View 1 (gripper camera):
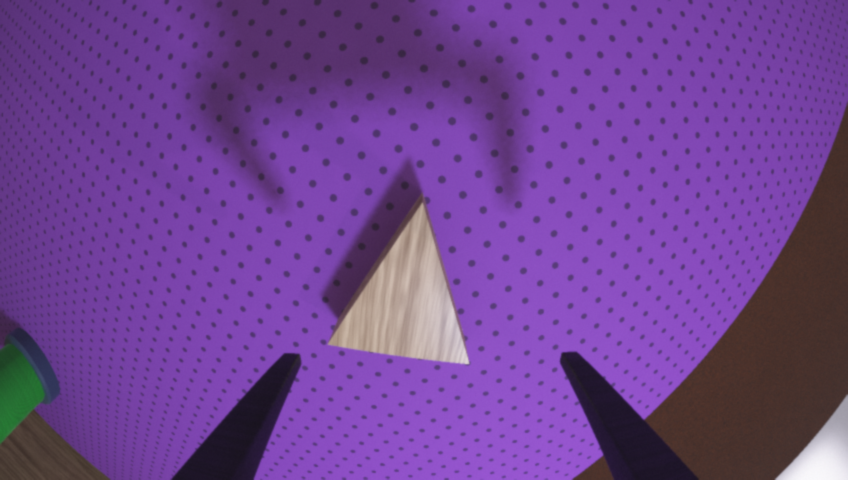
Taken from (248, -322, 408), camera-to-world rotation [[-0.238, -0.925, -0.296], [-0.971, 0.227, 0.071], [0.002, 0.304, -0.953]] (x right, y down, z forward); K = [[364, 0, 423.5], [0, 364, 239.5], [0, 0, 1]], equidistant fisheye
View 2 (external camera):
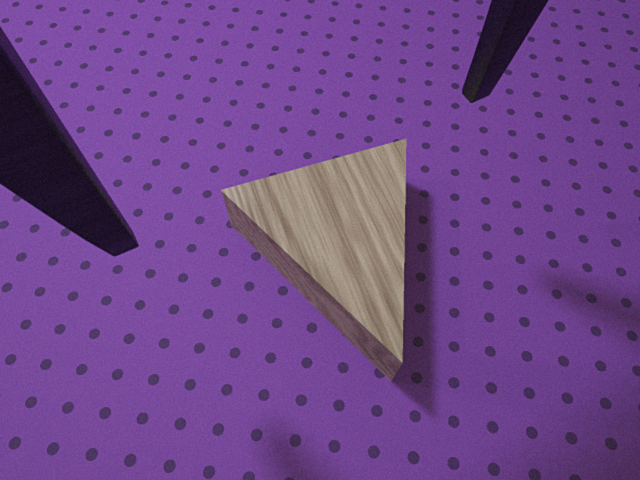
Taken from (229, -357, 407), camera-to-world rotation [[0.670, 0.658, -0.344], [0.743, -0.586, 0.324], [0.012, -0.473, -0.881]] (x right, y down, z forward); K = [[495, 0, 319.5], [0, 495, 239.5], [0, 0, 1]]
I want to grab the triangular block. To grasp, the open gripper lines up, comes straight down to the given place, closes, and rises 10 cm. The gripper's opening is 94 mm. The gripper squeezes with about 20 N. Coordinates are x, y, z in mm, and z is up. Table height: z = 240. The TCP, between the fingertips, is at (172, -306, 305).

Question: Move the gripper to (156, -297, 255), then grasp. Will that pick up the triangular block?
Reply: Yes
